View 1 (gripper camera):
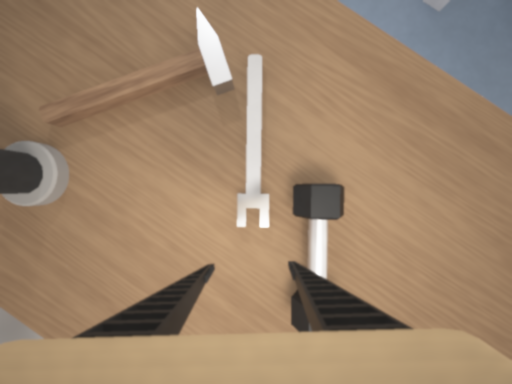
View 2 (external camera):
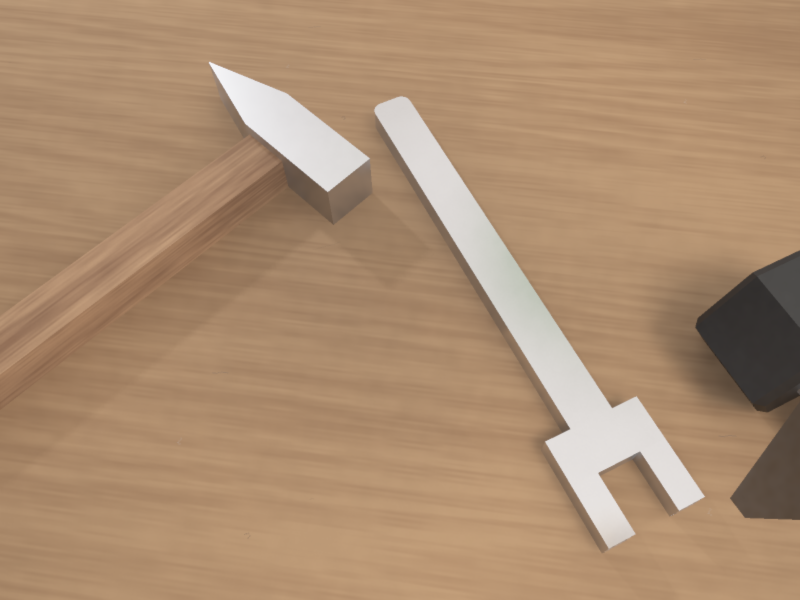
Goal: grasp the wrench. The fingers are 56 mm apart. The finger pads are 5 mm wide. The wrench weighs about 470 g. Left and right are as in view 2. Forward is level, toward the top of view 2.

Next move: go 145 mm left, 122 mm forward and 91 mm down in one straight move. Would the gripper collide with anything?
No.
